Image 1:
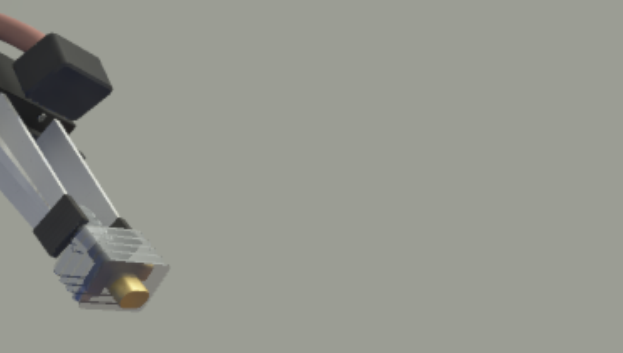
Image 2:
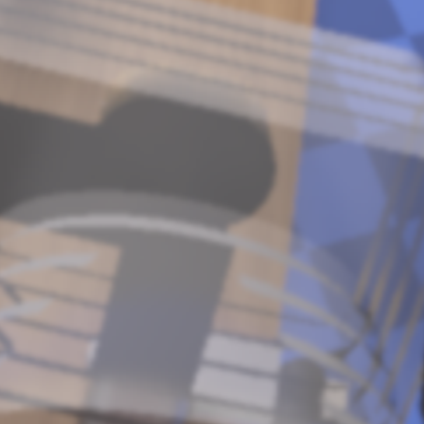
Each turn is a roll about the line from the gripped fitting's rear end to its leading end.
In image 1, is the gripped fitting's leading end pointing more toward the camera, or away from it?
toward

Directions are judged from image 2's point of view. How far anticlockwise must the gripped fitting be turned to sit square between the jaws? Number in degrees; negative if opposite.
13

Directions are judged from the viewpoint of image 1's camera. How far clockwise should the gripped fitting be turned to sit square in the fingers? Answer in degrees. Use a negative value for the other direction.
13

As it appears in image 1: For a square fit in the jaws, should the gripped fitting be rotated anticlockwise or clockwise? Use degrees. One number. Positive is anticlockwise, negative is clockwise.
-13
